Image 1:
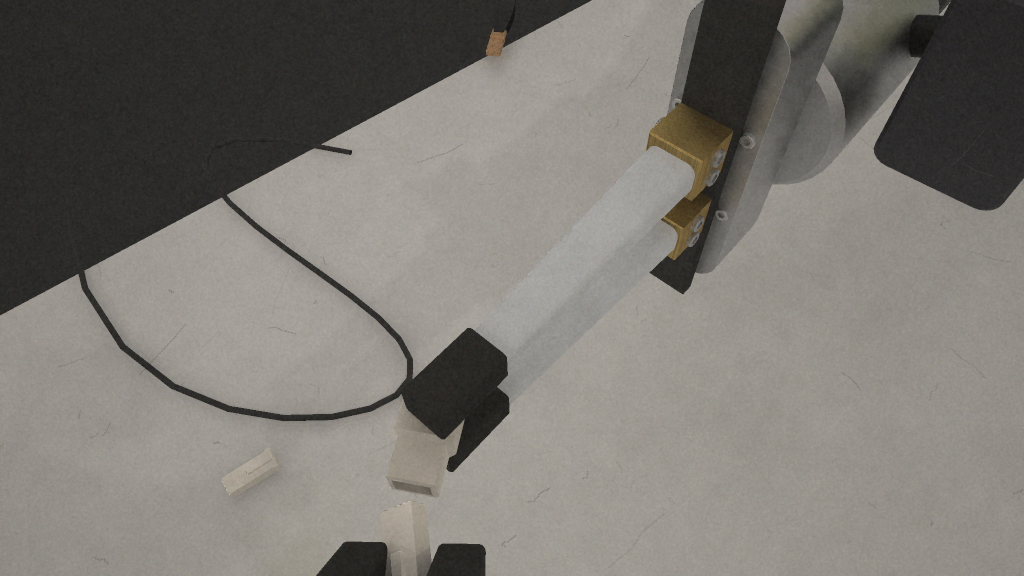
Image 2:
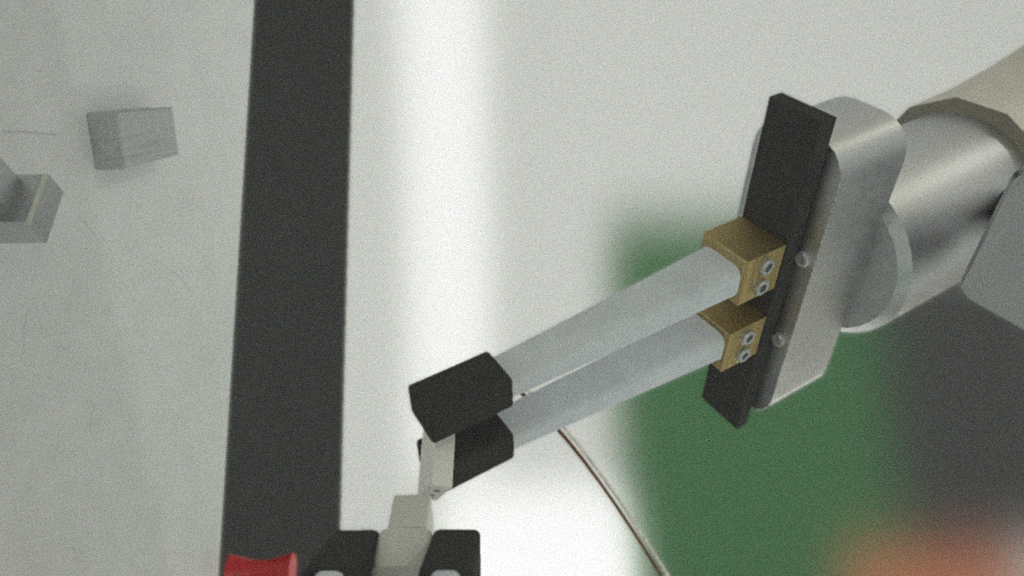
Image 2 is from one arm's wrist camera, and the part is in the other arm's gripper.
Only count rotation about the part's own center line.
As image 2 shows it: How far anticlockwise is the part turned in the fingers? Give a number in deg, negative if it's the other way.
-31

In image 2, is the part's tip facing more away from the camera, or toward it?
toward

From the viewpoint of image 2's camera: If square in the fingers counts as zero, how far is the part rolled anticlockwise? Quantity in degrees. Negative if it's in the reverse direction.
-31
